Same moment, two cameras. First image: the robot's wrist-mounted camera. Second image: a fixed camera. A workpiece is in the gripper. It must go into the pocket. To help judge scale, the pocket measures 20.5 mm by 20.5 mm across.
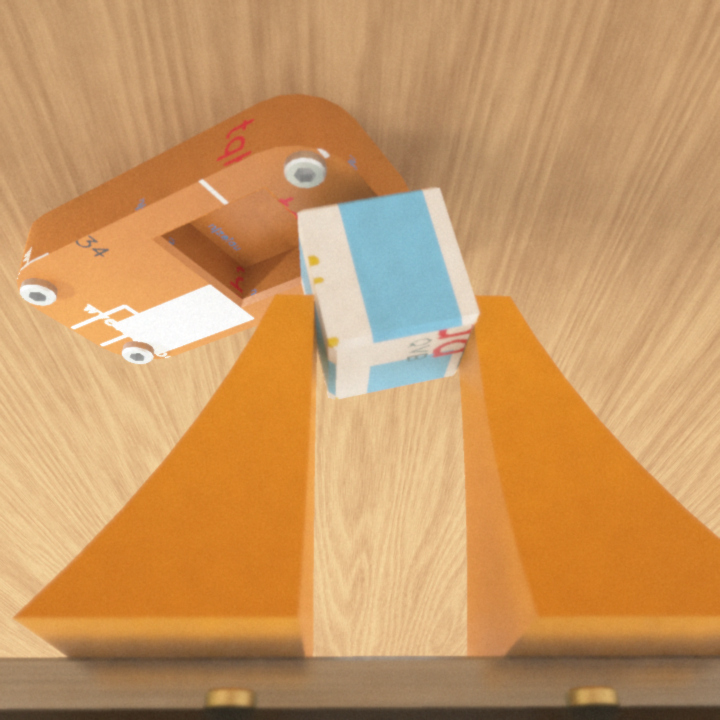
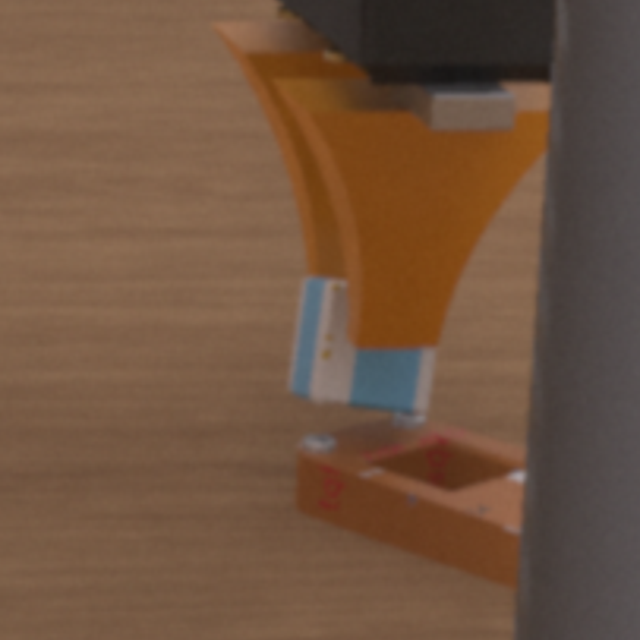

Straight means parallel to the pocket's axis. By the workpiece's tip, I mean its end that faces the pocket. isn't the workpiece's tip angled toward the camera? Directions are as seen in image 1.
yes
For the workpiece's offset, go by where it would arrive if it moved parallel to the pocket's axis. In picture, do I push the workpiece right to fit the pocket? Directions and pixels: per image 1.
No
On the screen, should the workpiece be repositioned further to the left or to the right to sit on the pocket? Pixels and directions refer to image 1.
It should be repositioned further to the left.
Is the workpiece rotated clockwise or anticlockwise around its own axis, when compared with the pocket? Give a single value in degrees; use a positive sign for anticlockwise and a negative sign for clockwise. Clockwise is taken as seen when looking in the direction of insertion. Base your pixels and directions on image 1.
-33
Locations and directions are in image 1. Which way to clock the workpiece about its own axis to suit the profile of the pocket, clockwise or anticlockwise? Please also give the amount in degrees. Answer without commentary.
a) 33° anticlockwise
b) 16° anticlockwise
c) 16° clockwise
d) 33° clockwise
a
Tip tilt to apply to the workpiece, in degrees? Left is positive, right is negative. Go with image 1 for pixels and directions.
-13°
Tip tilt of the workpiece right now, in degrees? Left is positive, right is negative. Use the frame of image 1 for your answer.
+13°
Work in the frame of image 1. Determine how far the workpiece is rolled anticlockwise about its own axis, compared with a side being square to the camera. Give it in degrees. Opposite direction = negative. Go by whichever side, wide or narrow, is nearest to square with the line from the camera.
-10
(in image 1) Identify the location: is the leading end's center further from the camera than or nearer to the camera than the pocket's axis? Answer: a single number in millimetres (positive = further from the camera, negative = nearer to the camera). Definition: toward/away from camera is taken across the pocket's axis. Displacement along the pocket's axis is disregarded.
-12.2
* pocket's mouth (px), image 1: (251, 253)
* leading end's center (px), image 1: (364, 233)
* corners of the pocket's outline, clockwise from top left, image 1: (159, 240), (264, 192), (340, 265), (241, 303)
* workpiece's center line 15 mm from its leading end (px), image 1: (389, 324)
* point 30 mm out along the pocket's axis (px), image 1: (239, 420)
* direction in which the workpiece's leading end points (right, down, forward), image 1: [-0.23, -0.90, 0.37]
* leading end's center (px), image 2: (355, 405)
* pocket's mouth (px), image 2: (444, 463)
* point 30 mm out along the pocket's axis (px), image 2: (456, 294)
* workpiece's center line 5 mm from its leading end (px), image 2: (359, 377)
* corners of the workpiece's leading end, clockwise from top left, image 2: (293, 395), (389, 407), (419, 415), (321, 403)
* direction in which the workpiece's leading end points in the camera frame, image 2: [-0.13, 0.99, 0.07]
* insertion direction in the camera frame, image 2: [-0.04, 0.95, 0.32]
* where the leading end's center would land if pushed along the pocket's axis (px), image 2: (354, 432)
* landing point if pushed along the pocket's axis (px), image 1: (364, 207)
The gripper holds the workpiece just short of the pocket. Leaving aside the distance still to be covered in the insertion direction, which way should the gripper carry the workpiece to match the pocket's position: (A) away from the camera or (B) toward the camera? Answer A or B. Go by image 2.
B
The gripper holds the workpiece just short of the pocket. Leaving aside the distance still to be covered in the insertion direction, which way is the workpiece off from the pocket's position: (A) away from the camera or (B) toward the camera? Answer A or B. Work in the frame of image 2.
A
